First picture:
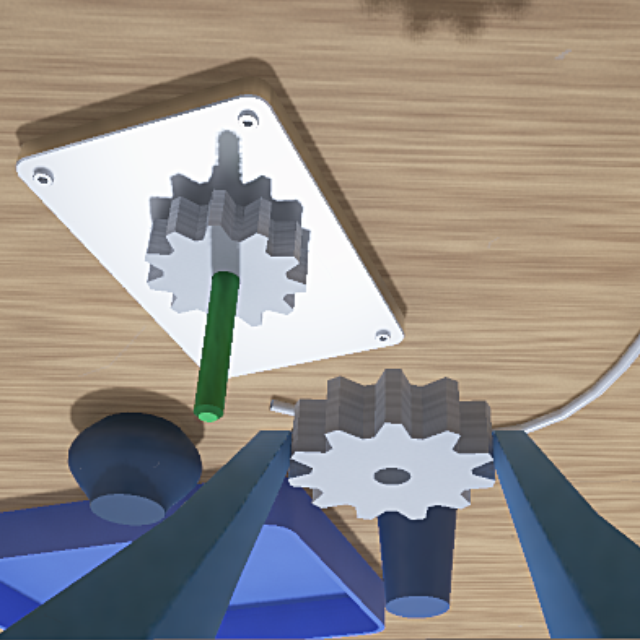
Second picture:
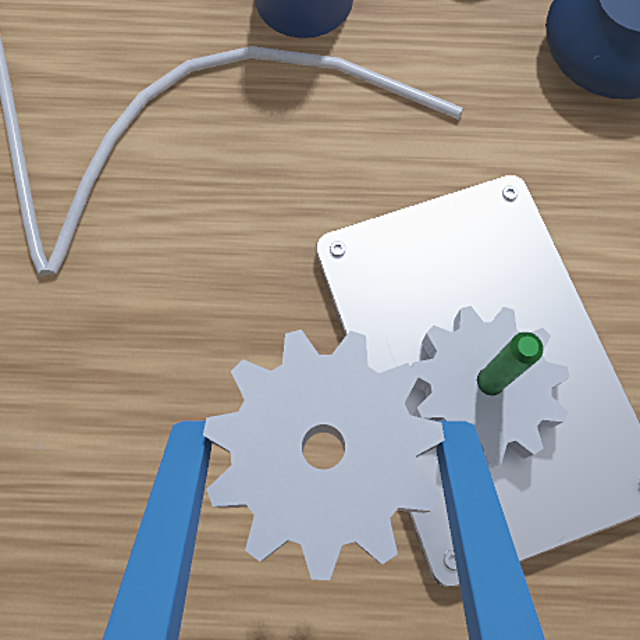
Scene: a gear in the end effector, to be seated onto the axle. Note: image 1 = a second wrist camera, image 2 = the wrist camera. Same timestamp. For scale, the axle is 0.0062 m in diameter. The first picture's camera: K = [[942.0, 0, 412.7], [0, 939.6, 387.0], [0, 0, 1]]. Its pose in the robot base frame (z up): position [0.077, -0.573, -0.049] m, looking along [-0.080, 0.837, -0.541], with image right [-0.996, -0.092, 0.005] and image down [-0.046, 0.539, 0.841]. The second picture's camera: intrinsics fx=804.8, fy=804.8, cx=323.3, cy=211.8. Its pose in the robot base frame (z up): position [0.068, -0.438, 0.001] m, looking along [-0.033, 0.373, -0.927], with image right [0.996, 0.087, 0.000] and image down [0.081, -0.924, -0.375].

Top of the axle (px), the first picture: (207, 417)
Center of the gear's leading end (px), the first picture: (392, 425)
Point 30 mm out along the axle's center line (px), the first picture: (190, 552)
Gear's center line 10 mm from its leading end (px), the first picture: (392, 474)
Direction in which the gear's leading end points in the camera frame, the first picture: [0.00, -0.84, 0.54]
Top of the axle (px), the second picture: (528, 346)
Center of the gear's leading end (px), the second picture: (323, 453)
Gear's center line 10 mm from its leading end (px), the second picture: (323, 446)
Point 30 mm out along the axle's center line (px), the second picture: (574, 303)
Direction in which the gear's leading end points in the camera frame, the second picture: [0.00, 0.37, 0.93]
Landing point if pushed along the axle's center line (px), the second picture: (323, 461)
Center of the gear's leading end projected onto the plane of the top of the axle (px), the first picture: (393, 360)
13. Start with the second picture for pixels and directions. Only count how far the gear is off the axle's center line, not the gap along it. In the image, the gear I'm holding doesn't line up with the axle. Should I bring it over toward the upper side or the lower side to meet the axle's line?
upper
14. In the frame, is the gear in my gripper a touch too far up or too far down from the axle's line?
down
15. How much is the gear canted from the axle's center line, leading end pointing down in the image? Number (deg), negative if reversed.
0
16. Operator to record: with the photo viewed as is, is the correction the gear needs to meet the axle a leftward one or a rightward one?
Rightward
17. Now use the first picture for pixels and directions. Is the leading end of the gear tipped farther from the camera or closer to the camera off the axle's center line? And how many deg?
0 degrees
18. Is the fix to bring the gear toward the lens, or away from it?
Away from the lens, 25.9 mm.
